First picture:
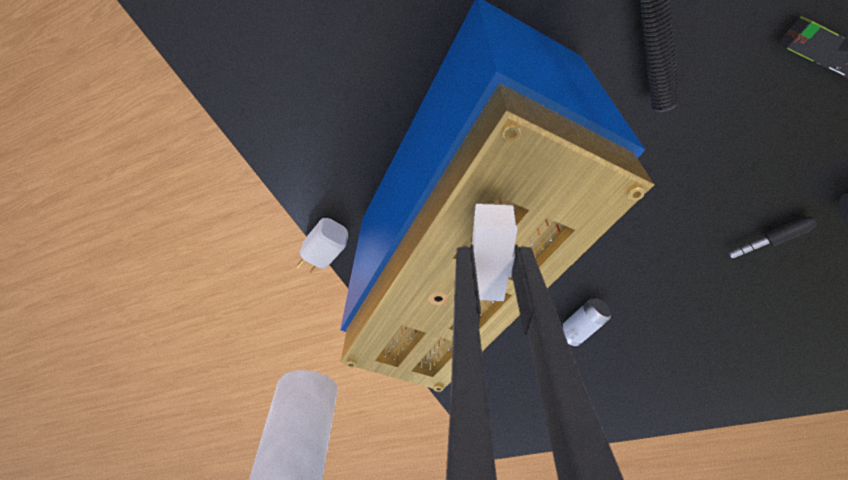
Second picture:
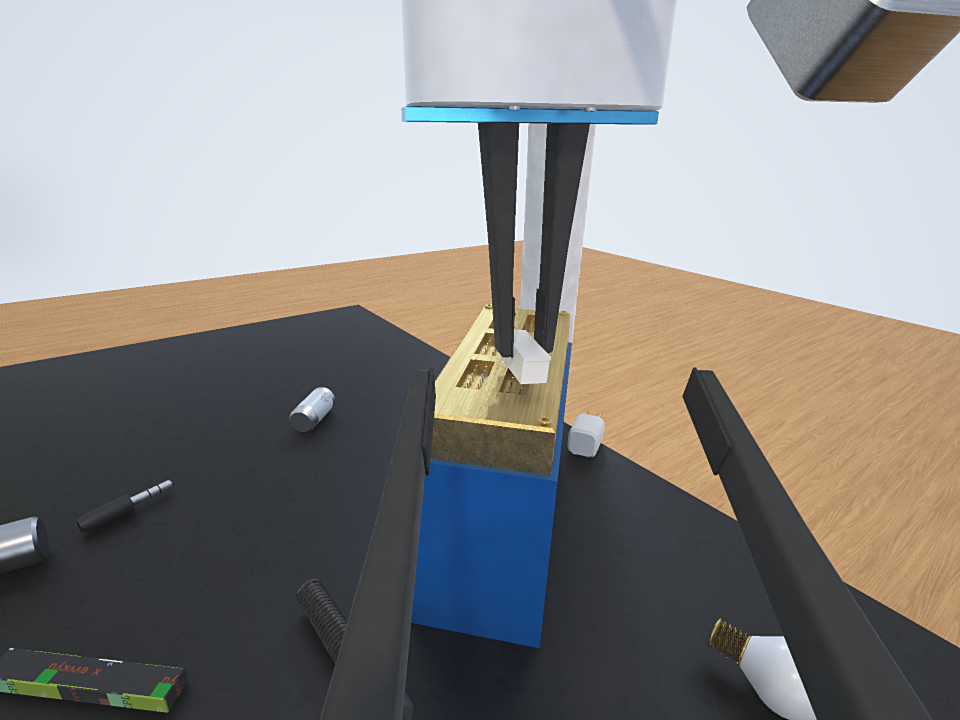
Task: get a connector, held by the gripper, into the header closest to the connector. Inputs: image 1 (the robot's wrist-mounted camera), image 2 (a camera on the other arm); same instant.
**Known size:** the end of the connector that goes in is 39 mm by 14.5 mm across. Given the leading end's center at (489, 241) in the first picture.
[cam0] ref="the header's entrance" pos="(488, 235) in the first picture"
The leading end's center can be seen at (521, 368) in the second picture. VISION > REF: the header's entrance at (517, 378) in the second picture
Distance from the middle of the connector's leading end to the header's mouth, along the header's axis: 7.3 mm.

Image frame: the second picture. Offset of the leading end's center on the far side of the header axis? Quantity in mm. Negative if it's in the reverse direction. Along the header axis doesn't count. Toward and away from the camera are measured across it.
-3

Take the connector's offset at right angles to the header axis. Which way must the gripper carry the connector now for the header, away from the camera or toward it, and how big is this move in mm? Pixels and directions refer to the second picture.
Away from the camera, 3 mm.

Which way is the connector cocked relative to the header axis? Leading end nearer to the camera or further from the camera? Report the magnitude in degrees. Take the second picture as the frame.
nearer, 1 degree

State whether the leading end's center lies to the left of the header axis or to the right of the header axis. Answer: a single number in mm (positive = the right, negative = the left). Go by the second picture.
2

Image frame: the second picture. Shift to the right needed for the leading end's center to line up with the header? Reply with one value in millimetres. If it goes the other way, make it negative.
-2

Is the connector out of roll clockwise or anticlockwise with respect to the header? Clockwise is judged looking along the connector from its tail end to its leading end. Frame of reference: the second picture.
anticlockwise

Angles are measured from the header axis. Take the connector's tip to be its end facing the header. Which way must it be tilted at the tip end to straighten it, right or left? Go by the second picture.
right
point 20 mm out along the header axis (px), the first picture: (493, 268)
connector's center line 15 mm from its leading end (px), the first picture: (490, 266)
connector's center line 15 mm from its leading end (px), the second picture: (524, 343)
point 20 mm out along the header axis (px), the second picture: (519, 345)
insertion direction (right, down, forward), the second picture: [-0.03, 0.92, 0.40]
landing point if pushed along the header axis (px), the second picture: (520, 380)
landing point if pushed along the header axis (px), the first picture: (488, 229)
